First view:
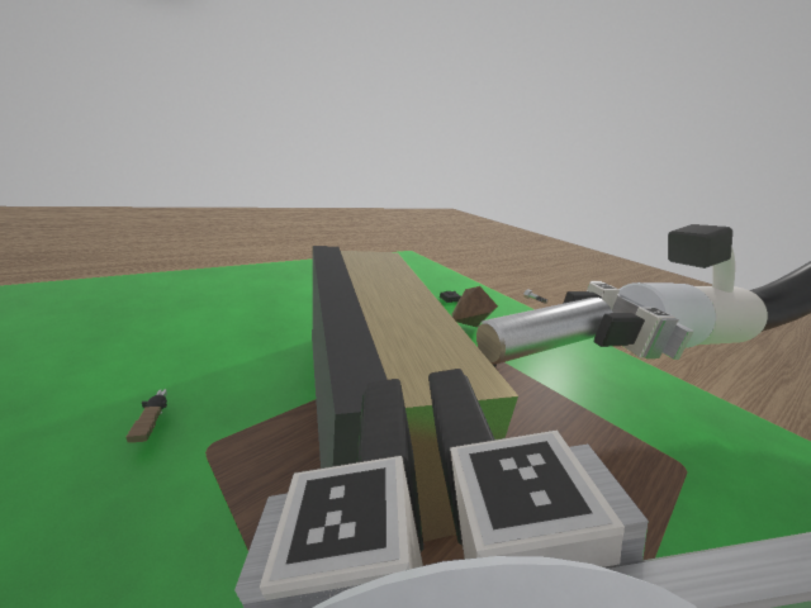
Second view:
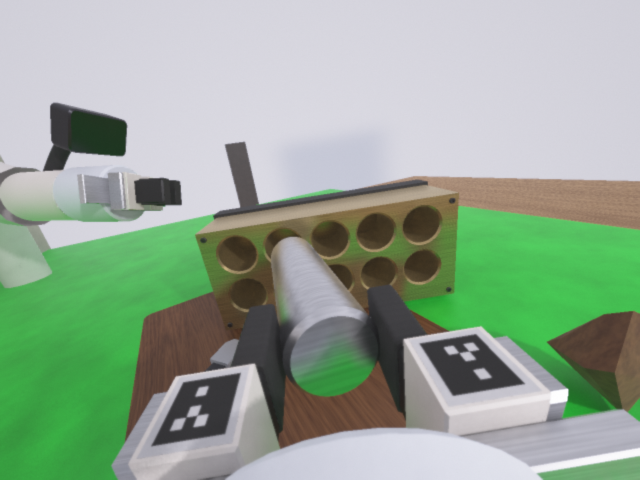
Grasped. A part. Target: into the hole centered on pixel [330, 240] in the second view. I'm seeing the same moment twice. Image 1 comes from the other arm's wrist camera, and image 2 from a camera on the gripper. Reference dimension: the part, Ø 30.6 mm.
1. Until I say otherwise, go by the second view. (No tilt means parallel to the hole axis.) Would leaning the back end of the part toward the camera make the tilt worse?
Yes
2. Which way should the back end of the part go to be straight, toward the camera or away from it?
Away from the camera, by 5.1°.
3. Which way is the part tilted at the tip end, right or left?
Left
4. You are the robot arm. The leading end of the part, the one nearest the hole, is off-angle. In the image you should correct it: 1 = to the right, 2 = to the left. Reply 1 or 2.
1
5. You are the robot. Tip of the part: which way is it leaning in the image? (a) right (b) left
b
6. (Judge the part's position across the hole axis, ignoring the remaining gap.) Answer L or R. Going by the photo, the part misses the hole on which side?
L
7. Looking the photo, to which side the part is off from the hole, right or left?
Left
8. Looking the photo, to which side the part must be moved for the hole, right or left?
Right
